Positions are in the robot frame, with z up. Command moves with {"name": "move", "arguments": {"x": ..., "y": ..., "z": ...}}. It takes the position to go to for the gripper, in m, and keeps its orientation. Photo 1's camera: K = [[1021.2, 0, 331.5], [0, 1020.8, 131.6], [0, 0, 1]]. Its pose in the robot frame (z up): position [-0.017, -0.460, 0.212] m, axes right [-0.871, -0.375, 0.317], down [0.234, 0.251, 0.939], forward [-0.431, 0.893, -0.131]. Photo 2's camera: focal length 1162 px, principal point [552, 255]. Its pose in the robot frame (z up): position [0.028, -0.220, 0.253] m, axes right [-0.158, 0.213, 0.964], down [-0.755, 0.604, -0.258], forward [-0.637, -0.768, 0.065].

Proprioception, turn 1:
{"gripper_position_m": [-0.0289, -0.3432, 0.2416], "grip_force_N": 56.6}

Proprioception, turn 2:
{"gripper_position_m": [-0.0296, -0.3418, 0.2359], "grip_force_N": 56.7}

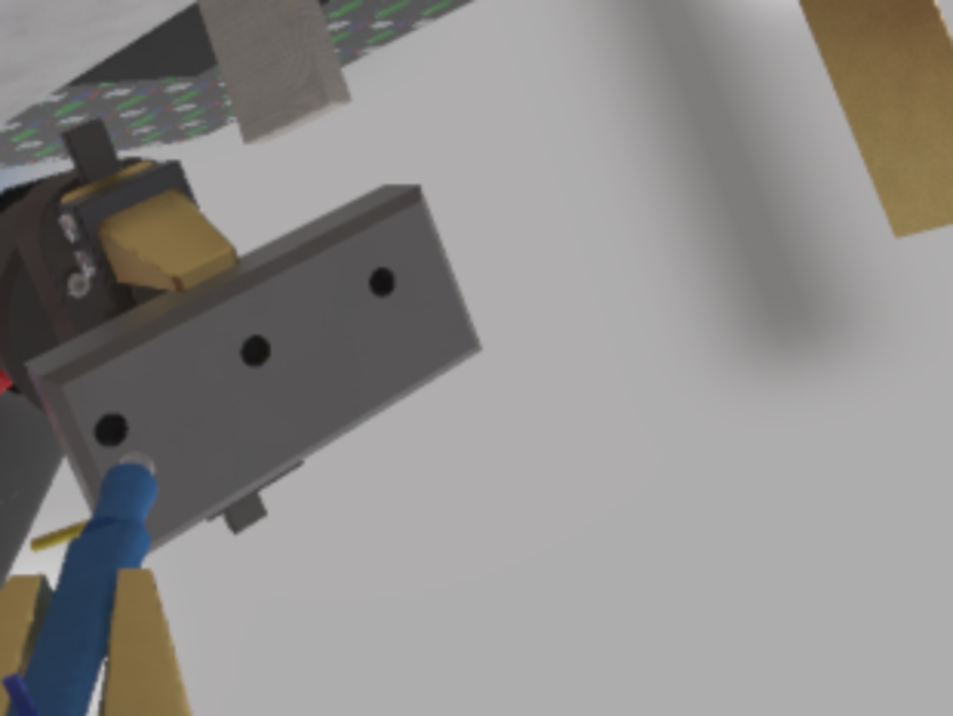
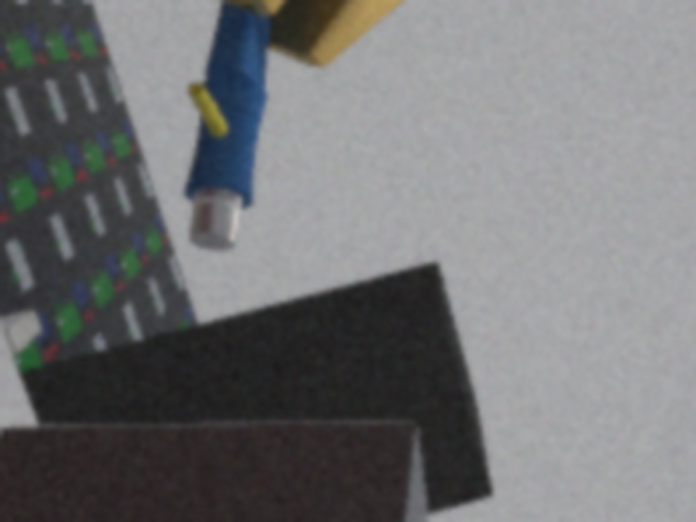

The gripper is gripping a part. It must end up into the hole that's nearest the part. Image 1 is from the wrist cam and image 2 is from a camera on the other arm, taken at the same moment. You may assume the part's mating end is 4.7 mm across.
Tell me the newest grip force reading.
56.7 N
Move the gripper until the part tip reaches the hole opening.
{"name": "move", "arguments": {"x": -0.0322, "y": -0.3158, "z": 0.2320}}
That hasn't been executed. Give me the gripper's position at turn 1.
[-0.0289, -0.3432, 0.2416]
